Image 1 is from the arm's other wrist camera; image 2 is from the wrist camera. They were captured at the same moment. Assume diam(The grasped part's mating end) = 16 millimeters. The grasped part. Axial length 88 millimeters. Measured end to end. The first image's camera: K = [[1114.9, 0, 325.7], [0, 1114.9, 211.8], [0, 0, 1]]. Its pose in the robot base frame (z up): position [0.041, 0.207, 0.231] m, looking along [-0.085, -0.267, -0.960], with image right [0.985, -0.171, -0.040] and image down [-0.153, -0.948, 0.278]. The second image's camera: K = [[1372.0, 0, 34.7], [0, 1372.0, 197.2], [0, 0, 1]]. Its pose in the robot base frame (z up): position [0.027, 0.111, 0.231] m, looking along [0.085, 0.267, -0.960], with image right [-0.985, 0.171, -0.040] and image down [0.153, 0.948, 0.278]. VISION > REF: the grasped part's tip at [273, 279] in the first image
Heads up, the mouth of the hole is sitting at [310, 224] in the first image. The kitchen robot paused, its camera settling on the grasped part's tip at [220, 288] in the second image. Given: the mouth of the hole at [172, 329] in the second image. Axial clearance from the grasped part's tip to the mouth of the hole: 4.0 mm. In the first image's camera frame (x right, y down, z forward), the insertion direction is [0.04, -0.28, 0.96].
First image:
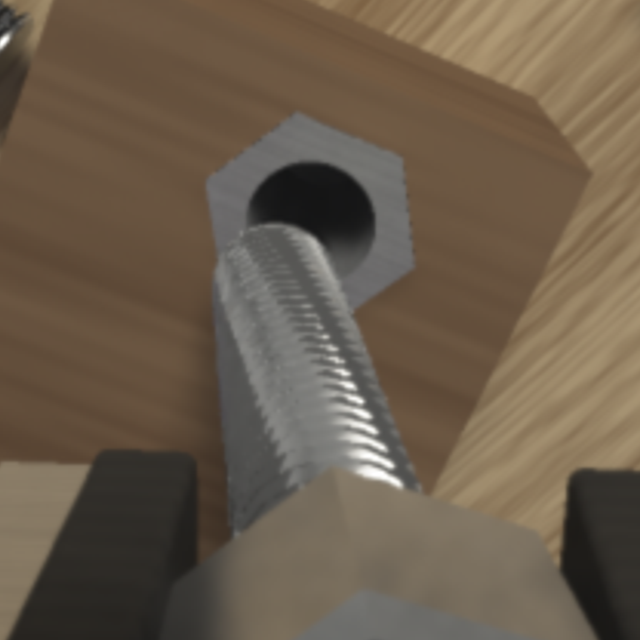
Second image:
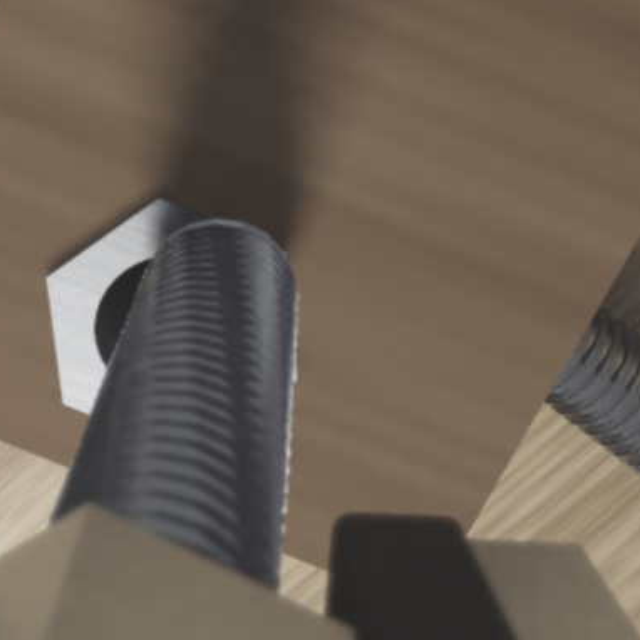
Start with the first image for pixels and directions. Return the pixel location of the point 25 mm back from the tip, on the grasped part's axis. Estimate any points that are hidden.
[291, 358]
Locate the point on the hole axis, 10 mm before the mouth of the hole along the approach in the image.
[306, 248]
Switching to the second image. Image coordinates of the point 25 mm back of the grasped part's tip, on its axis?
[199, 384]
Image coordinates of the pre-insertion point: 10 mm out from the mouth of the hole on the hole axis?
[178, 366]
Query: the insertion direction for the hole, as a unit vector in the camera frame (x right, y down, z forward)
[0.04, -0.28, 0.96]
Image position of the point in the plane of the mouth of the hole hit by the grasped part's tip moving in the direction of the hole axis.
[217, 275]
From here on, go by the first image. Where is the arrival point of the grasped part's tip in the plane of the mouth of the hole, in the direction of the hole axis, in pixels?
[276, 269]
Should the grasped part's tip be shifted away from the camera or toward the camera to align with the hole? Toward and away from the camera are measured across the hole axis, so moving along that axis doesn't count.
Toward
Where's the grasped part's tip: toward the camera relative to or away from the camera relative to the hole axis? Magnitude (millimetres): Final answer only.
7 mm away
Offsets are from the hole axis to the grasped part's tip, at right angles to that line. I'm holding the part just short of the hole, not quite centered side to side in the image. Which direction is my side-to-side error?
Leftward.
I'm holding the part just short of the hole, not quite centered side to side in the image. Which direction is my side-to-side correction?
Rightward.
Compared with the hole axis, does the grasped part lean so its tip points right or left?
Left
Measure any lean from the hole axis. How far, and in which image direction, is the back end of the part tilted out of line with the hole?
9° to the right
